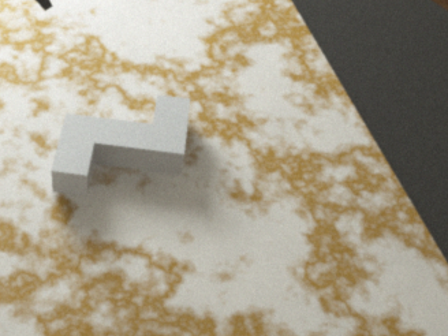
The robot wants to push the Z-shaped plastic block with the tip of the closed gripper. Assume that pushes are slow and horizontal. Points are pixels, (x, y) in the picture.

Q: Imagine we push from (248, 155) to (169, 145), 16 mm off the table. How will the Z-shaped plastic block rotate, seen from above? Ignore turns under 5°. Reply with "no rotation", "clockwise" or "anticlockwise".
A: no rotation
